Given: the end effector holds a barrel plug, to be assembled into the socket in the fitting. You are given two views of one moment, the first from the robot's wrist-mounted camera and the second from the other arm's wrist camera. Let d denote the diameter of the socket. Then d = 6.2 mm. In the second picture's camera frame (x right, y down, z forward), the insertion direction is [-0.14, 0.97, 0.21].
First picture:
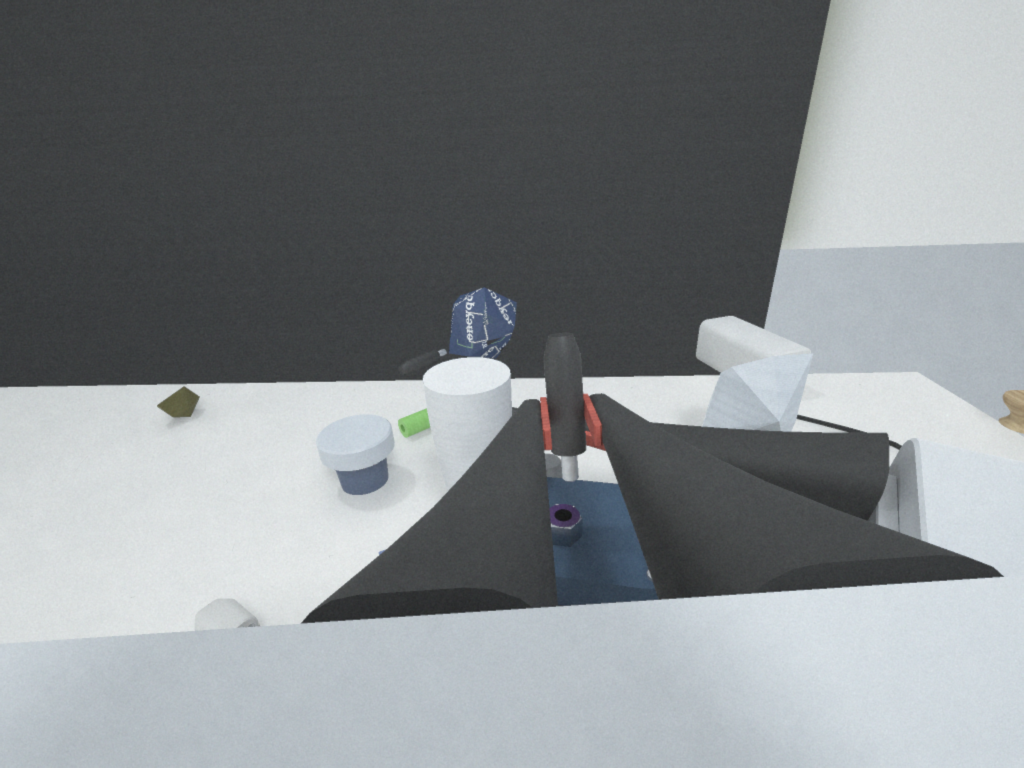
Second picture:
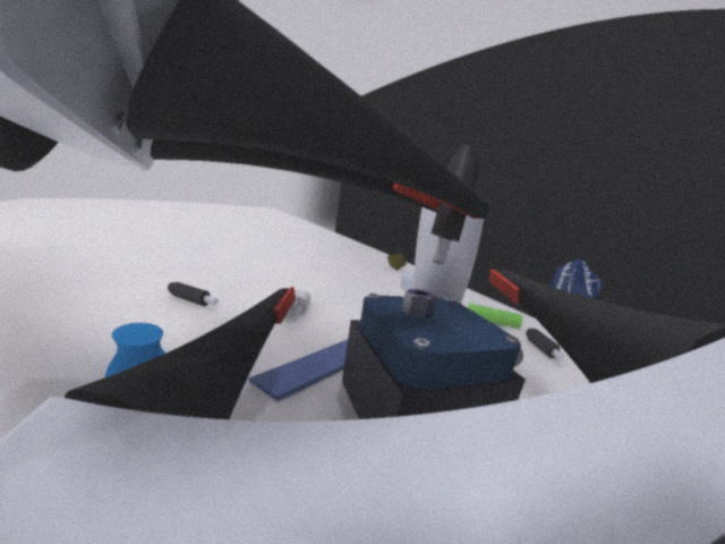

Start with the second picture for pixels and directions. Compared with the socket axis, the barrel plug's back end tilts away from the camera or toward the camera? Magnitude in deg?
10° away
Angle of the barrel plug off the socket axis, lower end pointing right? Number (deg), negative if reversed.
-7
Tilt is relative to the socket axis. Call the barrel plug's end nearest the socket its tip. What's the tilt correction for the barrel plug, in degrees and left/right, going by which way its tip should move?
7° right
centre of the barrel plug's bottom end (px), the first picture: [570, 479]
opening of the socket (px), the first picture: [563, 515]
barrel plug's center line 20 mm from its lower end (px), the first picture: [566, 423]
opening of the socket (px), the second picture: [421, 293]
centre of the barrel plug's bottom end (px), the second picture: [436, 263]
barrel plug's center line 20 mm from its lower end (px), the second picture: [451, 215]
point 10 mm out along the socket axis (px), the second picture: [425, 269]
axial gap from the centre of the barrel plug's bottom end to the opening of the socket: 13.1 mm
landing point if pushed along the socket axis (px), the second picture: [430, 295]
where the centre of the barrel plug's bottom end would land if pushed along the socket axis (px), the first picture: [570, 509]
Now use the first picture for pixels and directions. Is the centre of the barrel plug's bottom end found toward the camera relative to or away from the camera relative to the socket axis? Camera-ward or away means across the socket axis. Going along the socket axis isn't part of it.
away
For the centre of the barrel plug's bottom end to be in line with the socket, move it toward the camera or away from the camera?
toward
